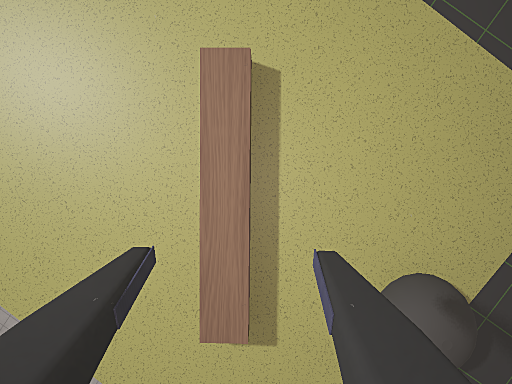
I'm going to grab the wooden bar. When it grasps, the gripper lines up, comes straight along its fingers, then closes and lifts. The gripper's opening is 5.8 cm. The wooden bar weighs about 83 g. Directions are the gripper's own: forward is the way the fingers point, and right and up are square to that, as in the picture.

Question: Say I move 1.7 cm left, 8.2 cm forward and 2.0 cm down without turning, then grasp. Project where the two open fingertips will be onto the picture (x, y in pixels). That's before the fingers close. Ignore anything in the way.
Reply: (174, 207) and (265, 209)

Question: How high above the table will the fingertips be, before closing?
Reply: 2.7 cm

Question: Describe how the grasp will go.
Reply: The fingers miss it, and close on air.

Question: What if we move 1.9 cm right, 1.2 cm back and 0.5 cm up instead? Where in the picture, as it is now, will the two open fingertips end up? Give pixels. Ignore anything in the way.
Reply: (199, 264) and (378, 268)

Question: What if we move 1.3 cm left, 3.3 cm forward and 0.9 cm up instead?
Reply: (148, 196) and (275, 198)

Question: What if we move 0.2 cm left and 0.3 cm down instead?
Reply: (151, 260) and (307, 263)

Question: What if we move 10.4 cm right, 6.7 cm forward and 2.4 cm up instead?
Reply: (384, 148) and (494, 149)

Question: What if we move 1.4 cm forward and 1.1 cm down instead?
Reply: (168, 258) and (306, 261)

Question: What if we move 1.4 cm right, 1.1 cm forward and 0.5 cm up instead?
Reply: (198, 228) and (347, 230)

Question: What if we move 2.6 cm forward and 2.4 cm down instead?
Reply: (180, 265) and (302, 268)

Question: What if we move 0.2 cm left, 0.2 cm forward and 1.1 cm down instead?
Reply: (155, 275) and (306, 278)
